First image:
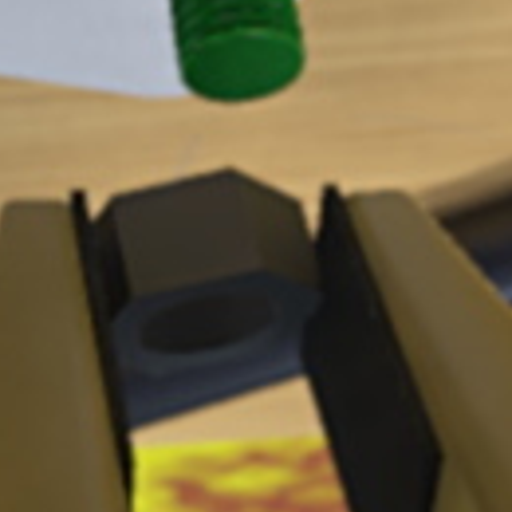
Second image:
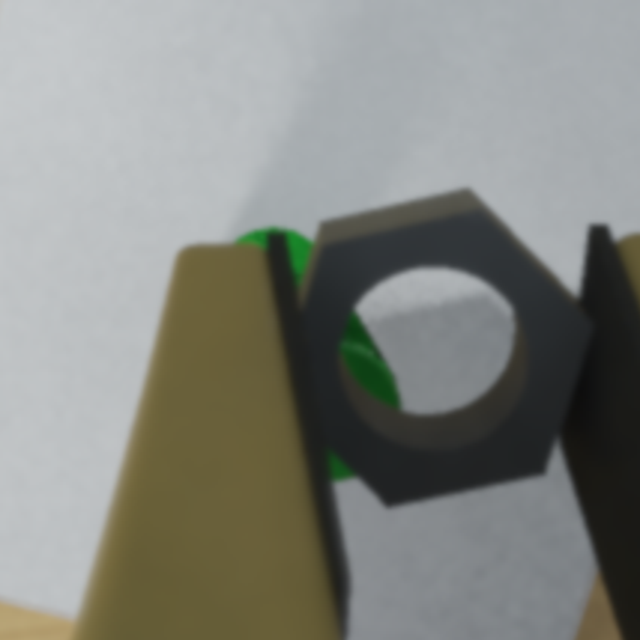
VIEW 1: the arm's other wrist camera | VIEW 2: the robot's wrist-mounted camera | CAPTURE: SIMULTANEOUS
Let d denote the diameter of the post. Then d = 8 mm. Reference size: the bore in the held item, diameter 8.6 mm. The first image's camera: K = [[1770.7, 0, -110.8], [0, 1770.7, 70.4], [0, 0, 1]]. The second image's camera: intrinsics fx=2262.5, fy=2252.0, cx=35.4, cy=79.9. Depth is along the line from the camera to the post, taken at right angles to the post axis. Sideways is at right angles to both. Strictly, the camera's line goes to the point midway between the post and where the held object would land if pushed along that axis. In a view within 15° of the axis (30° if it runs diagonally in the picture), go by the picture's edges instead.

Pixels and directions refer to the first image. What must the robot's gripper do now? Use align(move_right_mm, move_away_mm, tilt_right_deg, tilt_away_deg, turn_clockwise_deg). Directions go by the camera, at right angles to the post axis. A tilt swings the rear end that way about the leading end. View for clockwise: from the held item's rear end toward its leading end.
align(5.0, -5.4, -6, -4, 0)
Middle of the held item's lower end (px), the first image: (181, 223)
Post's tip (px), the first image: (242, 70)
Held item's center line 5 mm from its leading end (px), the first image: (200, 297)
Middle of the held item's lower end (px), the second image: (425, 328)
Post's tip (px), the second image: (329, 414)
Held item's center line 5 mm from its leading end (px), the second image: (431, 351)
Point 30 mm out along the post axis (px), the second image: (432, 638)
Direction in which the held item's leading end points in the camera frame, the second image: [0.11, -0.11, 0.99]
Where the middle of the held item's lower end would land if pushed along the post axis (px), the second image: (401, 294)
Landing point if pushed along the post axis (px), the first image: (168, 129)
